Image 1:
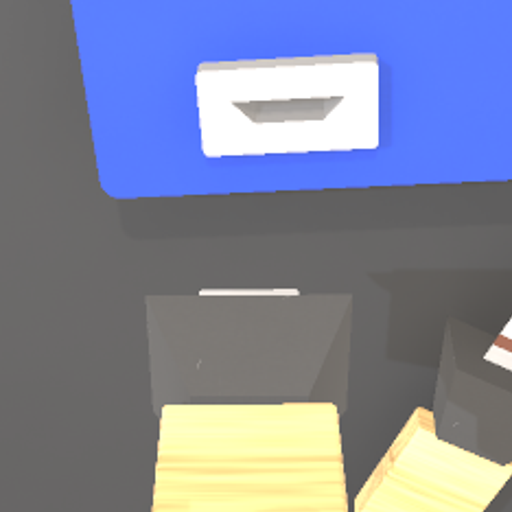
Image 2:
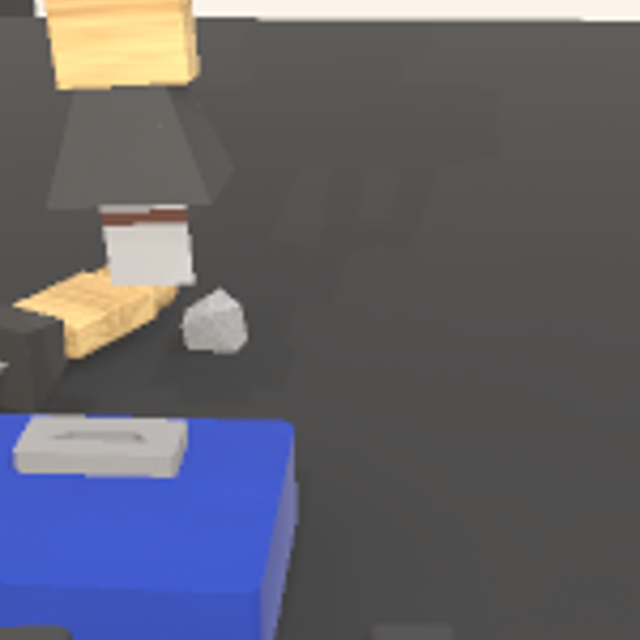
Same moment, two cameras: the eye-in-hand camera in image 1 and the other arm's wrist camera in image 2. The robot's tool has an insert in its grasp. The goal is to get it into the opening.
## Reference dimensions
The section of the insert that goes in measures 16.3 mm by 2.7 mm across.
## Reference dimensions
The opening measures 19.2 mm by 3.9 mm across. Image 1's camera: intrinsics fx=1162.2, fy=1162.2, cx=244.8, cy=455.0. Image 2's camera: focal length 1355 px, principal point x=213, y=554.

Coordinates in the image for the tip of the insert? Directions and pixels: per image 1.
x=249, y=296
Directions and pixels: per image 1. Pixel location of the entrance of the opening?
x=288, y=110
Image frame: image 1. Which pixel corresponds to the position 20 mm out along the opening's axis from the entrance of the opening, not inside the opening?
x=284, y=158
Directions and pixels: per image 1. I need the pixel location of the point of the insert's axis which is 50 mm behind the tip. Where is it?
x=249, y=483
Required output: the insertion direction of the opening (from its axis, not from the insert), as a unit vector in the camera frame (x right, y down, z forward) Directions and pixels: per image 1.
[0.06, -0.60, 0.80]
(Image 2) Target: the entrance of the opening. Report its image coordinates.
x=101, y=435
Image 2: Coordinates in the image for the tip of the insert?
x=154, y=282
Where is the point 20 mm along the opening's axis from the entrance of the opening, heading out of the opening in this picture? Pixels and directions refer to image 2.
x=91, y=335
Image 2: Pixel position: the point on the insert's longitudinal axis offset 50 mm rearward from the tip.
x=118, y=5
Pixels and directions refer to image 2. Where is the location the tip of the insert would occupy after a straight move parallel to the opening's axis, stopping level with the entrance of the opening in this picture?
x=161, y=382
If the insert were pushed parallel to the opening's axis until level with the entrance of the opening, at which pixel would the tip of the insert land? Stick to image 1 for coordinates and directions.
x=255, y=239
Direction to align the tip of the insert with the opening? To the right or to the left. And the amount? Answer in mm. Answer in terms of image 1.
right, 3.7 mm
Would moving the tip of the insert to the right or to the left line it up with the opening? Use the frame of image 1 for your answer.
right
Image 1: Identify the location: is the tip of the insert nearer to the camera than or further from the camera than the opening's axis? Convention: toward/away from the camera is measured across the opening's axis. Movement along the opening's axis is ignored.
further
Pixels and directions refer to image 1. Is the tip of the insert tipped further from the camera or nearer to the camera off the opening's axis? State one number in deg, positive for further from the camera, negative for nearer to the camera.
0.3
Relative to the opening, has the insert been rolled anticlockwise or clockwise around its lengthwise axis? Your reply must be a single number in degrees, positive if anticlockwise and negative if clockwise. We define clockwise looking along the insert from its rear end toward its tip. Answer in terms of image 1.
-4.0
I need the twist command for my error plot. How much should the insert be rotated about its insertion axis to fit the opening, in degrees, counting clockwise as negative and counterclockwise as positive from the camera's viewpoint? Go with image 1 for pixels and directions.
4.0°
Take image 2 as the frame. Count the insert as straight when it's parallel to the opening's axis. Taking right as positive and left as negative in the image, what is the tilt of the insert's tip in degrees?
3.1°
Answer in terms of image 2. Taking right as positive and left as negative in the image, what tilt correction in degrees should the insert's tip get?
-3.1°
